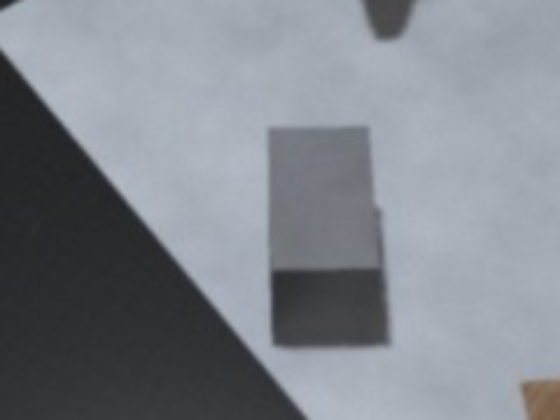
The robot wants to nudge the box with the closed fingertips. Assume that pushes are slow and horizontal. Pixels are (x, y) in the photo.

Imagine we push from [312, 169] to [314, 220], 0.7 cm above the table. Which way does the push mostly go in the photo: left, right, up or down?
down

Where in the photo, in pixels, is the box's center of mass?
[319, 238]

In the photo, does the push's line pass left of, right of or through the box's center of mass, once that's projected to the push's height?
Through it

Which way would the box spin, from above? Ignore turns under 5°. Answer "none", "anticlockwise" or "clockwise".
none
